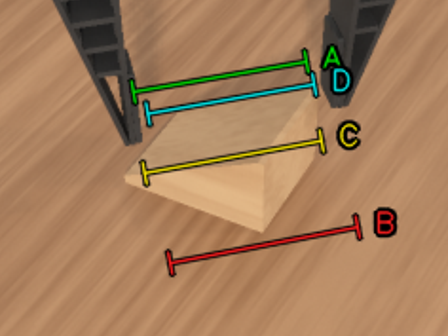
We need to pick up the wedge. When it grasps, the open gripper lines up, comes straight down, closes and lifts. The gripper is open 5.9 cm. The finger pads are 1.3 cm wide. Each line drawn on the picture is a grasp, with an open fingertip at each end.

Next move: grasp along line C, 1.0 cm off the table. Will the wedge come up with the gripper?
No
